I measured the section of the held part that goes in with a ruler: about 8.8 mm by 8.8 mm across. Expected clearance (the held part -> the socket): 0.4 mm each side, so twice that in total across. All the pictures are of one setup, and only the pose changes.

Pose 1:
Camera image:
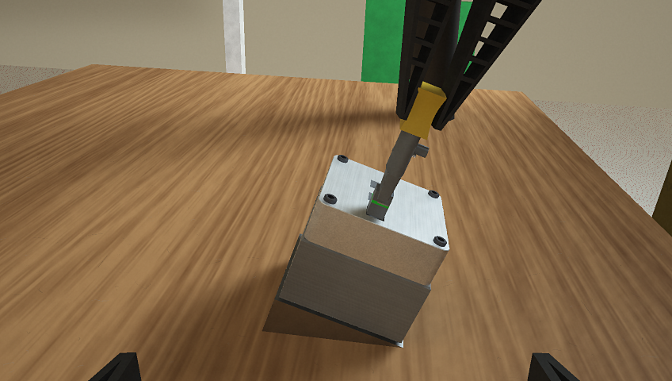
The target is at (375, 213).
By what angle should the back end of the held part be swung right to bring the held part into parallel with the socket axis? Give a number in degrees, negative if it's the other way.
0.1
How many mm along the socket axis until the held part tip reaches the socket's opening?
0.2 mm

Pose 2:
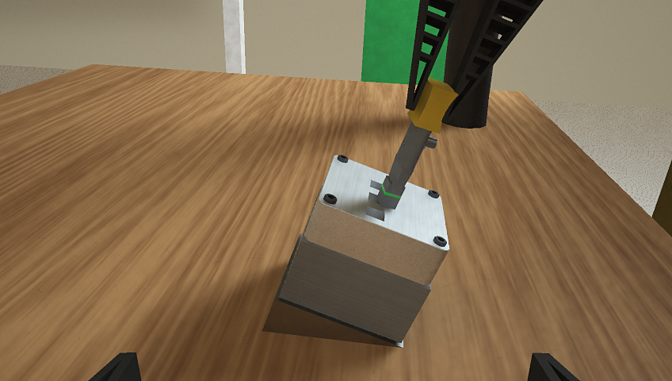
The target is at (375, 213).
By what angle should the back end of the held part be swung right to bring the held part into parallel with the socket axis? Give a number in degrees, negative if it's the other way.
0.0
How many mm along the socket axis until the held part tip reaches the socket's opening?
0.6 mm

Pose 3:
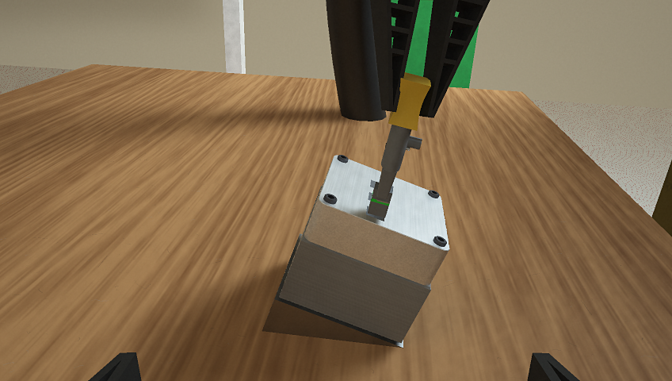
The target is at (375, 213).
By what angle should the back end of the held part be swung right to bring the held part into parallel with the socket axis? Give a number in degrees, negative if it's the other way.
7.5
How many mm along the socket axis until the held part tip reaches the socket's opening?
2.7 mm

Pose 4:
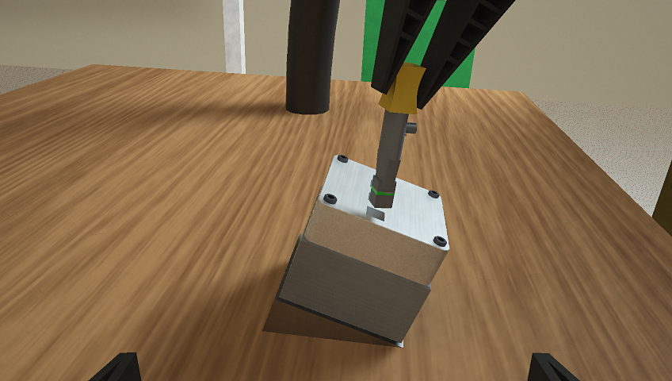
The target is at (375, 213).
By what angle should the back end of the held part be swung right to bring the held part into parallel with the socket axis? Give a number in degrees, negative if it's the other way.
13.6
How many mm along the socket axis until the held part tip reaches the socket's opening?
7.4 mm

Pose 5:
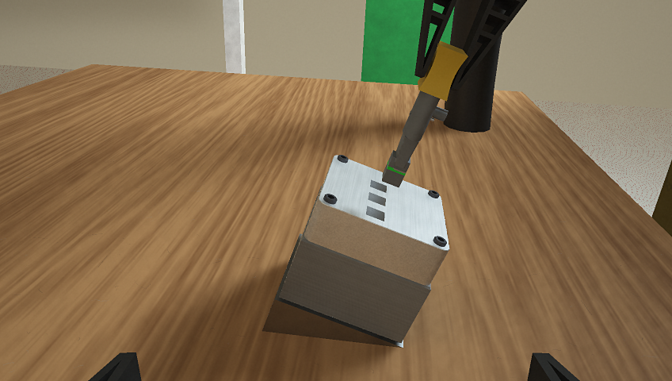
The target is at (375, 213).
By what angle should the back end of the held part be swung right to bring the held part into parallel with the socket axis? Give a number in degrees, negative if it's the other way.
0.0
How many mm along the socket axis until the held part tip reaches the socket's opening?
19.0 mm

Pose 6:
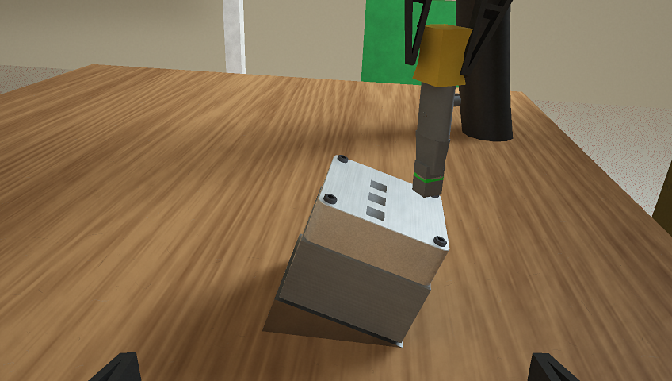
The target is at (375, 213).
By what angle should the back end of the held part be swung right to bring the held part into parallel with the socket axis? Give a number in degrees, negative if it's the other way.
18.7
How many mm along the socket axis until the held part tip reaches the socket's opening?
30.8 mm

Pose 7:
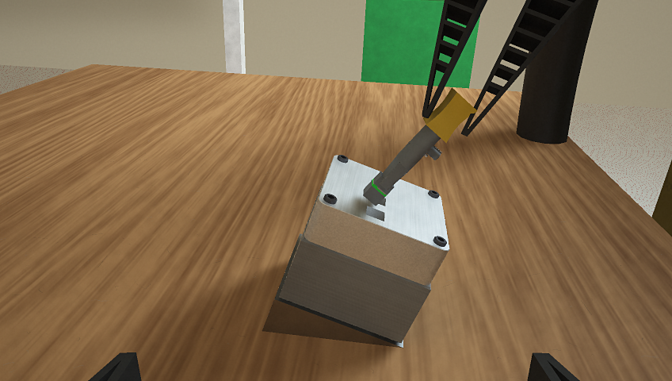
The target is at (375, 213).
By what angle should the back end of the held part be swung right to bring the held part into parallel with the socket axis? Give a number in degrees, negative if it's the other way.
-19.0
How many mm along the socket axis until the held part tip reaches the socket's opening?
2.9 mm
